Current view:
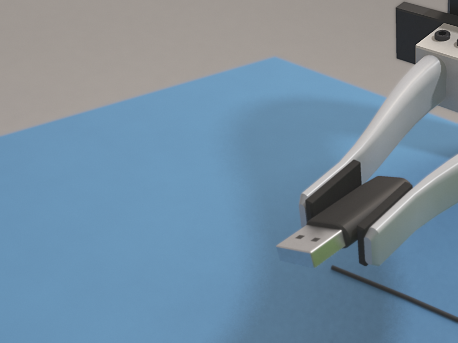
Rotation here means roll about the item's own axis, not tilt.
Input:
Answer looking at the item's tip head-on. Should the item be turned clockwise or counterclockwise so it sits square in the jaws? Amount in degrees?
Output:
clockwise, 19 degrees
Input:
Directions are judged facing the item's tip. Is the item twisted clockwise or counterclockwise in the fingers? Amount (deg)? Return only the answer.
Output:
counterclockwise, 19 degrees
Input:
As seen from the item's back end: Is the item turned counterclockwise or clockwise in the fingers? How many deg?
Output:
clockwise, 19 degrees
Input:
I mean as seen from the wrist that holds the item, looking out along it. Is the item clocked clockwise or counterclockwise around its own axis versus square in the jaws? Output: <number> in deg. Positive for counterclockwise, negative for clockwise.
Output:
-19
